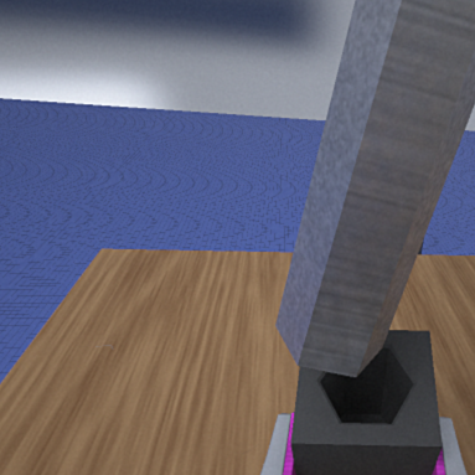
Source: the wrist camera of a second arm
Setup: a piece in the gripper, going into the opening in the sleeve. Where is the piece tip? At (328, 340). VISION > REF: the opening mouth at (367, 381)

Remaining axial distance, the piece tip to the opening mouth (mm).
22.0 mm

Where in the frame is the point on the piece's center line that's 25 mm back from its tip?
(361, 234)

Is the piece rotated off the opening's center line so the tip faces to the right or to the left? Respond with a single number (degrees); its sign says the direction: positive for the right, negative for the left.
-13

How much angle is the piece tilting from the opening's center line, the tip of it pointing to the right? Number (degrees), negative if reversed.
-13

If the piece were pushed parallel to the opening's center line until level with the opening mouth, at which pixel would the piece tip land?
(329, 393)

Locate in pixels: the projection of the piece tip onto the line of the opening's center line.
(371, 328)

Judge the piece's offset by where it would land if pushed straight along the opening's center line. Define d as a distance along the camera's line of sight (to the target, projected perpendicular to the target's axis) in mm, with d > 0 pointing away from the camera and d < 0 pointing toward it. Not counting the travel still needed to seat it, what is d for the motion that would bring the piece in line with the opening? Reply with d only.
3.2

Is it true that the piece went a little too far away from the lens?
No

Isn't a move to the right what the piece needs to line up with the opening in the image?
Yes

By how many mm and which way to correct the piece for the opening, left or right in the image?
8.6 mm right

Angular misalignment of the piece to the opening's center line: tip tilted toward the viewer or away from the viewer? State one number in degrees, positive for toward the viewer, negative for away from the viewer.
17

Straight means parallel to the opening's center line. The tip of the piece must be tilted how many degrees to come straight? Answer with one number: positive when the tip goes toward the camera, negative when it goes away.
-17°
